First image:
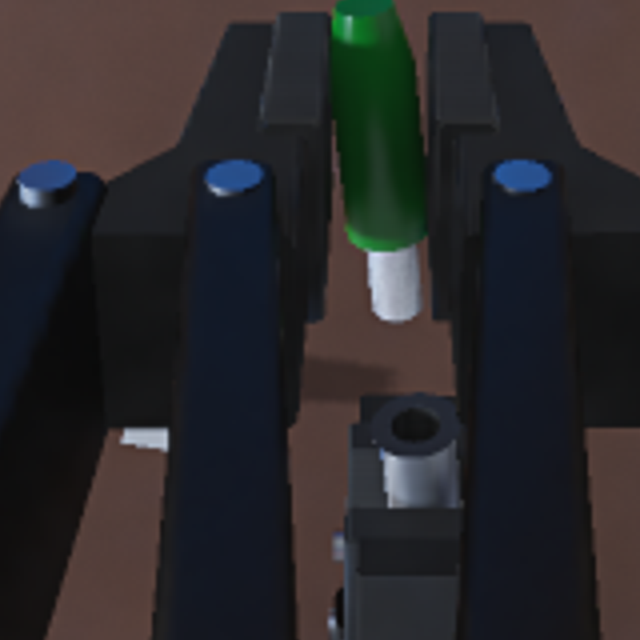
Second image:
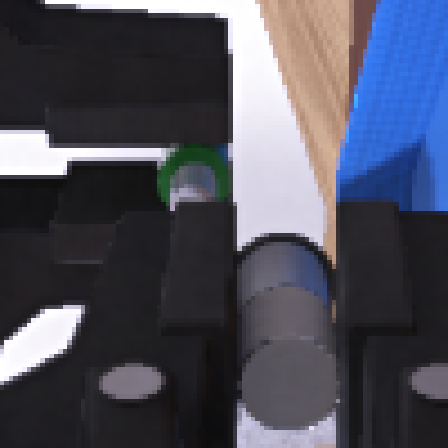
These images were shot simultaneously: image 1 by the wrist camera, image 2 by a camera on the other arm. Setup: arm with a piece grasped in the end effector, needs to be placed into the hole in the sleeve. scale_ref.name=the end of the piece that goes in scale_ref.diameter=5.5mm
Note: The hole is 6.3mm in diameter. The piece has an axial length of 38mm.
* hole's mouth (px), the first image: [416, 424]
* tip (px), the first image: [398, 310]
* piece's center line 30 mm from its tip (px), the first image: [371, 71]
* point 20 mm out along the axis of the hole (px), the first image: [401, 290]
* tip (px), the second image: [192, 209]
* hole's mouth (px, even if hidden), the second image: [281, 284]
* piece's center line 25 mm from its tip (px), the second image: [197, 150]
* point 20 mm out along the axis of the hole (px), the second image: [275, 221]
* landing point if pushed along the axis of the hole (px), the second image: [186, 285]
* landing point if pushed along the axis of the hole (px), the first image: [418, 483]
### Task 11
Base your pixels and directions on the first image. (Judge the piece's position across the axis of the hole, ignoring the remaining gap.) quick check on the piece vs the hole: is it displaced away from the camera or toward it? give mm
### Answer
toward the camera, 9.7 mm
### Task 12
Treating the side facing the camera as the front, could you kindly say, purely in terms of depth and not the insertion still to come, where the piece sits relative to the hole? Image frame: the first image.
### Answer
In front of it
